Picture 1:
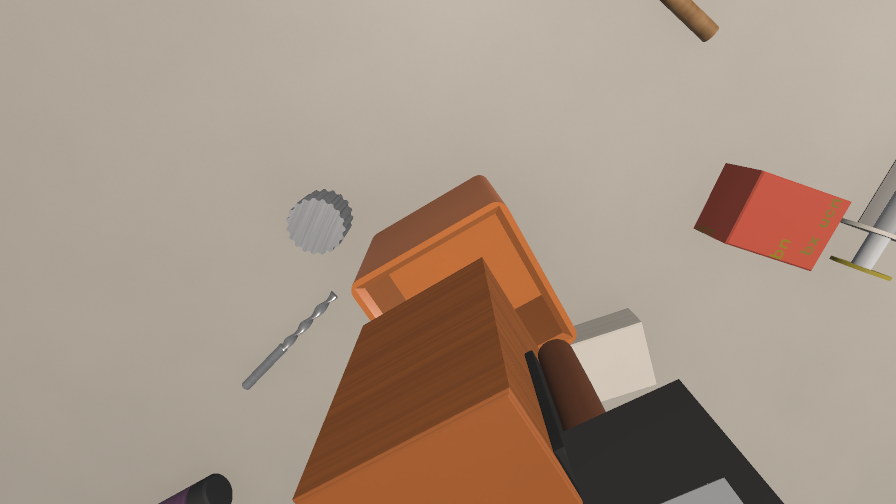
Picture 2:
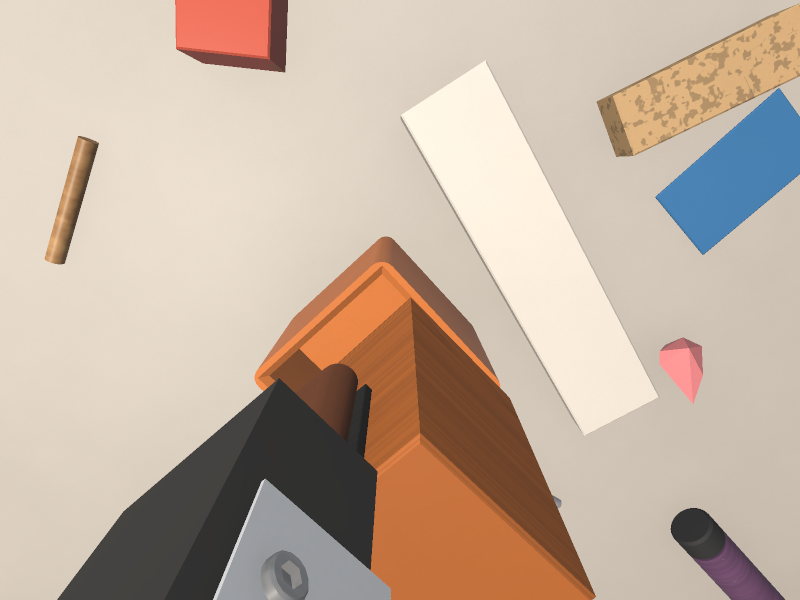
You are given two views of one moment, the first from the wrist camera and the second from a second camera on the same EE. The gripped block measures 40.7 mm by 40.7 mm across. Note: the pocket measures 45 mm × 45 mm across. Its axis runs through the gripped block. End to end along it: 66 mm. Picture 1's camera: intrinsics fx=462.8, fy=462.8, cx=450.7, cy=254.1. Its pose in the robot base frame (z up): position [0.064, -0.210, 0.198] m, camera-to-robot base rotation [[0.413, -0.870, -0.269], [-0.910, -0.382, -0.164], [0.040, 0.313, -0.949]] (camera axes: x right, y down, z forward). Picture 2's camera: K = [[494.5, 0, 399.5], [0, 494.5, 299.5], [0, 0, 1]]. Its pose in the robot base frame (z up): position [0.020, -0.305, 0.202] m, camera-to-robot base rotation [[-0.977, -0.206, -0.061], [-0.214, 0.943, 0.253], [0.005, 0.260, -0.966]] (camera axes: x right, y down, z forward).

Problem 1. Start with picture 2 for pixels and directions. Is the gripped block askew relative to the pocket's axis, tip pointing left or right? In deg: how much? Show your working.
Tip at (407, 394)
50 mm back along its center line: (411, 524)
If it were straight, that would be at (412, 514)
The difference has a component of 1.1 px left
At about 5.41 px/mm, that's 1.1 / 5.41 = 0.2 mm
Its tail end leans asin(0.2 / 50) = 0° that way
=> 0 deg

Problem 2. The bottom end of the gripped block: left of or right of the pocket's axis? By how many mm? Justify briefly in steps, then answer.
Tip at (407, 394), pocket at (377, 382)
Gap along the axis ≈ 4.6 mm
Pushed straight in, it lands at (406, 387)
Its miss has a component of 29.1 px right
Scale that way ≈ 3.44 px/mm
Offset = 29.1 / 3.44 = 8.5 mm
=> 8.5 mm right

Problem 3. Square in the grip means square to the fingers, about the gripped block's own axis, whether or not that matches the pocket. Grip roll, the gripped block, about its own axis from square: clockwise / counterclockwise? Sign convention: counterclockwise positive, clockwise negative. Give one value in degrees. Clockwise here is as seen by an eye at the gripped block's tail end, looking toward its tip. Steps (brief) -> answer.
Across its tip, its midline runs from (358, 435) to (459, 349)
Square in the fingers, that would run from (356, 434) to (460, 351)
So it's rolled about 2° counterclockwise
=> 2

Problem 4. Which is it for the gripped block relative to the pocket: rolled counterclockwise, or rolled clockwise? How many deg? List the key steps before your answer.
Across its tip, its midline runs from (358, 435) to (459, 349)
Matched to the pocket, that would run from (357, 434) to (460, 350)
So it's rolled about 1° counterclockwise
=> 1 deg counterclockwise

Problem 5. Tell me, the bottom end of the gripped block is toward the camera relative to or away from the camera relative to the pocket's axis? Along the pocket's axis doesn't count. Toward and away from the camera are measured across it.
Away

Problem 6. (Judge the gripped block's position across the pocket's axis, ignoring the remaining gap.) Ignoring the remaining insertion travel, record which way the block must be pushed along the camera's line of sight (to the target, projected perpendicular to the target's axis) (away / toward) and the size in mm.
Toward, 1.1 mm

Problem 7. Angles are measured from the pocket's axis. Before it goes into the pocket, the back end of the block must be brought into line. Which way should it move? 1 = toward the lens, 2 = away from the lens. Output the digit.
1

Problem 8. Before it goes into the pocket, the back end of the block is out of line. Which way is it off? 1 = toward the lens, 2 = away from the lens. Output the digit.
2
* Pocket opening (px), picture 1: (466, 313)
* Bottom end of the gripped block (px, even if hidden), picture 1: (457, 344)
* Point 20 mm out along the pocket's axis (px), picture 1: (472, 346)
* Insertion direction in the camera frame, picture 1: [-0.04, -0.31, 0.95]
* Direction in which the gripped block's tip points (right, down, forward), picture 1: [0.00, -0.30, 0.95]
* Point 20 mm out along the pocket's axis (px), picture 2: (374, 416)
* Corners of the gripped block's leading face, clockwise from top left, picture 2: (309, 391), (410, 300), (505, 396), (404, 477)
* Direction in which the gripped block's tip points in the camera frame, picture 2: [0.00, -0.30, 0.95]
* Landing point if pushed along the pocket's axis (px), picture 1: (456, 337)

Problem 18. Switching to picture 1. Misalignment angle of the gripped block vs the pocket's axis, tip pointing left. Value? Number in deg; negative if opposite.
-2
